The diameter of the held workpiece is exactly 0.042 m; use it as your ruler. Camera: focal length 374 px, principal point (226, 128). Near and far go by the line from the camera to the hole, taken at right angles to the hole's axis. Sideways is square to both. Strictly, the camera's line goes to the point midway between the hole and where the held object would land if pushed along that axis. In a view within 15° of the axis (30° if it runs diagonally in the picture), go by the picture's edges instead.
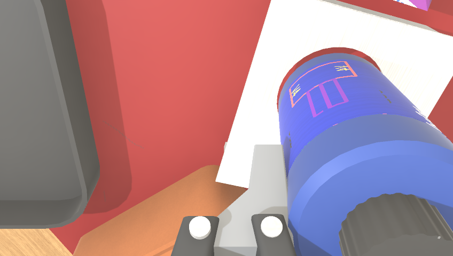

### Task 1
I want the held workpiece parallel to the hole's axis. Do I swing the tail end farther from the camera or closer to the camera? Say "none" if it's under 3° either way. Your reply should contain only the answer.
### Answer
Farther

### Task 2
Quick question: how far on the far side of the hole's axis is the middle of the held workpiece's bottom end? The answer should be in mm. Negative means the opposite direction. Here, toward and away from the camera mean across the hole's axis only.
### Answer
-2.0

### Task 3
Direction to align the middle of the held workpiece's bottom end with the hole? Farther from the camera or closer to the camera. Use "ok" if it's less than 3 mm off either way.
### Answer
ok

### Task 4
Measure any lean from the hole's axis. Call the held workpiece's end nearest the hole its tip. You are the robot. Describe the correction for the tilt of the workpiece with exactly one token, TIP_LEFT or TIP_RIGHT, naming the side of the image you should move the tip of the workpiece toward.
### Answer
TIP_LEFT

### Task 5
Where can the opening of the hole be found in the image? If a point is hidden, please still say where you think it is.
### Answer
(330, 99)

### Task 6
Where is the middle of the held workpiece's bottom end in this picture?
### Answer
(332, 105)

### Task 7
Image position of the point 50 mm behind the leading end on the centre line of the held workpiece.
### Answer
(361, 171)

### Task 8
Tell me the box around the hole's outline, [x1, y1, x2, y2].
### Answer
[277, 47, 385, 144]

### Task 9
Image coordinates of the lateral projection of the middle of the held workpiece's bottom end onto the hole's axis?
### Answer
(335, 108)

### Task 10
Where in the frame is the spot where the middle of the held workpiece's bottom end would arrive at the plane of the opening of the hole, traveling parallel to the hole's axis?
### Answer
(327, 96)
